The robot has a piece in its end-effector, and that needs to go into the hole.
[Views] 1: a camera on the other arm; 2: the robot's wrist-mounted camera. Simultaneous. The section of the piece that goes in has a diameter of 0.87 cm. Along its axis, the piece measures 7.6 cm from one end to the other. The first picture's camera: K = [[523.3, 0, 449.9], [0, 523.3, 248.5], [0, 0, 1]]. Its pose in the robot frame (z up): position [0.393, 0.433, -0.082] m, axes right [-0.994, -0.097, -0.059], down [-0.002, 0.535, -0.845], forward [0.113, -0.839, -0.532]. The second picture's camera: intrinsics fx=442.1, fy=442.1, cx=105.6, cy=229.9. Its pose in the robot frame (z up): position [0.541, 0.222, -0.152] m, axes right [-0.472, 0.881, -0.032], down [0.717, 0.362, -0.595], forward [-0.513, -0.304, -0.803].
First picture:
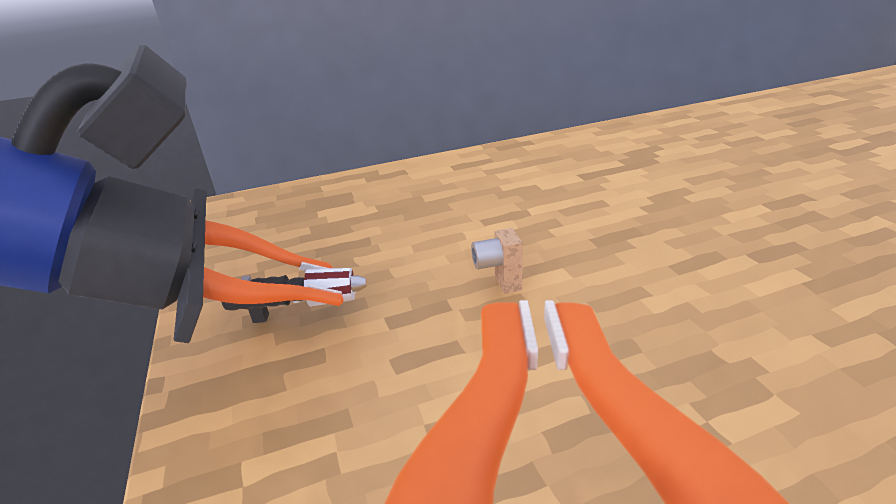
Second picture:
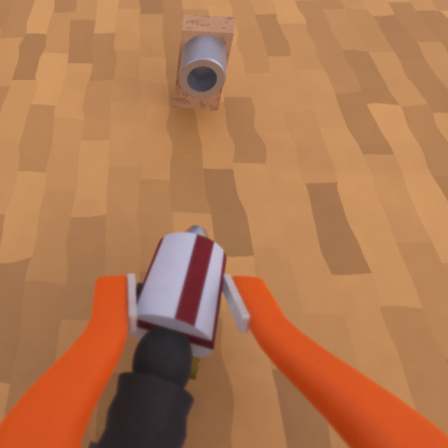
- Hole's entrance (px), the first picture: (474, 255)
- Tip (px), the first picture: (366, 282)
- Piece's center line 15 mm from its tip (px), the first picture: (338, 285)
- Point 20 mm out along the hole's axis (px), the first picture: (439, 261)
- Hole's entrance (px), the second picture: (201, 79)
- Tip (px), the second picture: (197, 230)
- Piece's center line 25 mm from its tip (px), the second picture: (175, 313)
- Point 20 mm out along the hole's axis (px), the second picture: (198, 117)
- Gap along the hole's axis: 61 mm
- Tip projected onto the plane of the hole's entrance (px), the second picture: (206, 89)
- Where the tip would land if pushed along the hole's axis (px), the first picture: (475, 263)
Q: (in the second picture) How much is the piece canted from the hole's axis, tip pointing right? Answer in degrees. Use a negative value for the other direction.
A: +9
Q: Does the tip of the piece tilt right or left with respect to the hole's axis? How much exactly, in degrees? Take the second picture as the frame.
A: 9 degrees right
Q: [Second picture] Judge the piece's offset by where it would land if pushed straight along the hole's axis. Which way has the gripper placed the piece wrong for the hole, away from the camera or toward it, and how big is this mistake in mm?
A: Away from the camera, 4 mm.
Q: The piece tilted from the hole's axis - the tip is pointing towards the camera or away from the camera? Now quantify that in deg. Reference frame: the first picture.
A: 8 degrees towards
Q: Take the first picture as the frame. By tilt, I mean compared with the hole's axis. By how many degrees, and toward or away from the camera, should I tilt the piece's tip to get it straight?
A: 8 degrees, away from the camera.
